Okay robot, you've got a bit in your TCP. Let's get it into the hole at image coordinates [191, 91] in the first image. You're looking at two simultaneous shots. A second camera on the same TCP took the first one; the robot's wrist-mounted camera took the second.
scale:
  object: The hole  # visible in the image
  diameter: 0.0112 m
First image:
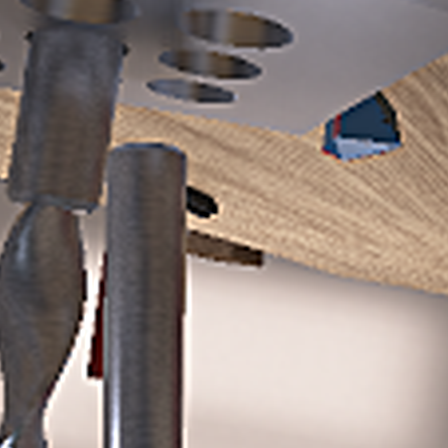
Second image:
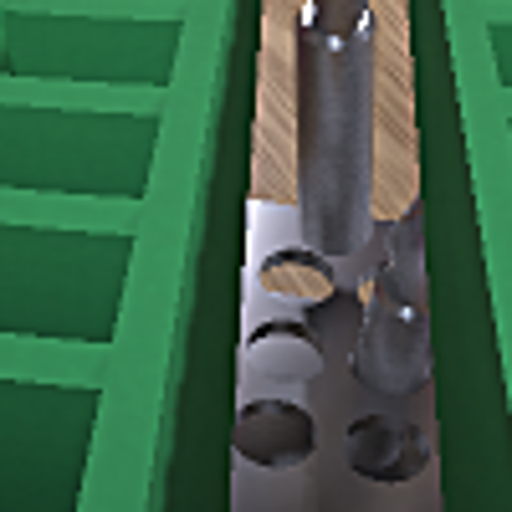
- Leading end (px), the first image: [146, 148]
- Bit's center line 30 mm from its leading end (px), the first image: [143, 382]
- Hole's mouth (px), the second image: [297, 276]
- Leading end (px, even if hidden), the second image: [335, 234]
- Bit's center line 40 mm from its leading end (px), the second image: [335, 25]
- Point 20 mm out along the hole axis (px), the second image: [314, 186]
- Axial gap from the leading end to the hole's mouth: 7.7 mm
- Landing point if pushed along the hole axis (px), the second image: [328, 267]
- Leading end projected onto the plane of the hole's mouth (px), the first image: [156, 90]
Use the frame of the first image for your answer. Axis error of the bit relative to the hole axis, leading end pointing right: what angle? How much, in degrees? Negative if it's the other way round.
-8
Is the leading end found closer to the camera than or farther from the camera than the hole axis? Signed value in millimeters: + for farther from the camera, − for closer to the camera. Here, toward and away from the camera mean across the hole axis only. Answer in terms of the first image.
2.4
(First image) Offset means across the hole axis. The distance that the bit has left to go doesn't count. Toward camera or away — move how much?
2.4 mm toward the camera.
